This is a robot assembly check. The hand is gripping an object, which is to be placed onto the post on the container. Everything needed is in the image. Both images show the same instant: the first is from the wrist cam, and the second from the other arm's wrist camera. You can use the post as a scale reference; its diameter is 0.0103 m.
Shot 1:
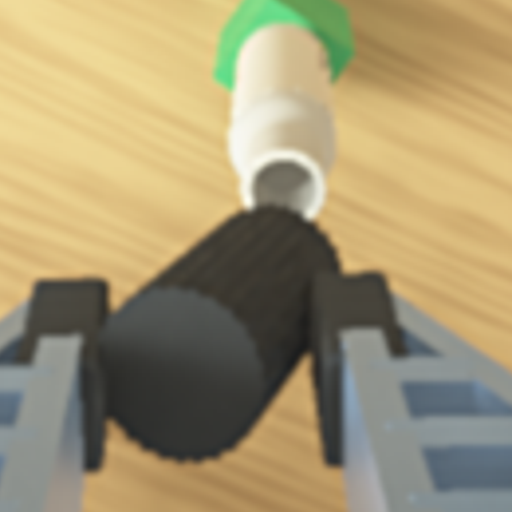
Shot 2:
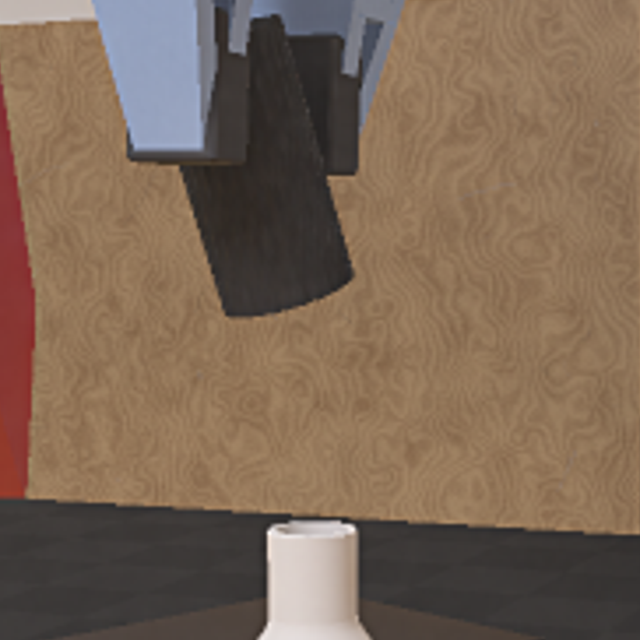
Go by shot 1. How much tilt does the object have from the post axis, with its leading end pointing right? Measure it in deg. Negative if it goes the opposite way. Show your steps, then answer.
Leading end at [272, 275]
20 mm back along its center line: [212, 339]
If it were straight, that would be at [271, 374]
The difference has a component of 59.0 px left
At about 11.1 px/mm, that's 59.0 / 11.1 = 5.3 mm
Its back end leans asin(5.3 / 20) = 15° that way, so its leading end points right
Answer: +15

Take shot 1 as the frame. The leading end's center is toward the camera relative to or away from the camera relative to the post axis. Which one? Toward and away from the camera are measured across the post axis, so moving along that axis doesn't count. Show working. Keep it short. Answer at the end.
Shot 1: leading end at [272, 275], post at [284, 190]
Shot 2: leading end at [289, 294], post at [311, 528]
Let g be the gap along the axis, d the offset away from shot 1's camera, and s the offset to the right in shot 1
s ≈ -1.2 mm
In shot 1 it looks 8.8 mm out along the axis: 0.38 g + 0.92 d + 0.01 s = 8.8
In shot 2 it looks 26.5 mm out along the axis: 0.98 g - 0.08 d + 0.15 s = 26.5
Solving: g = 27.1 mm, d = -1.6 mm
Answer: toward

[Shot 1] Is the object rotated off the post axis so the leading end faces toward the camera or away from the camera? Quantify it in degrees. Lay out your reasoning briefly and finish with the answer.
Leading end at [272, 275]
20 mm back along its center line: [212, 339]
If it were straight, that would be at [271, 374]
The difference has a component of 29.4 px toward the camera
At about 10.01 px/mm, that's 29.4 / 10.01 = 2.9 mm
Its back end leans asin(2.9 / 20) = 8° that way, so its leading end points away from the camera
Answer: away, 8°

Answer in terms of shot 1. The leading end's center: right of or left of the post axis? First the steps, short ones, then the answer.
Leading end at [272, 275], post at [284, 190]
Gap along the axis ≈ 27.0 mm
Pushed straight on, it lands at [274, 177]
Its miss has a component of 10.0 px left
Scale that way ≈ 8.12 px/mm
Offset = 10.0 / 8.12 = 1.2 mm
Answer: left
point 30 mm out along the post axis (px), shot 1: [284, 303]
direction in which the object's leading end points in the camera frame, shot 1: [0.32, -0.13, 0.94]
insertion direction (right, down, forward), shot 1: [0.05, -0.29, 0.96]
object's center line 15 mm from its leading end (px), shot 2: [251, 165]
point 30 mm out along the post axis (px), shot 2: [306, 266]
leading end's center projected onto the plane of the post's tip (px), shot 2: [294, 529]
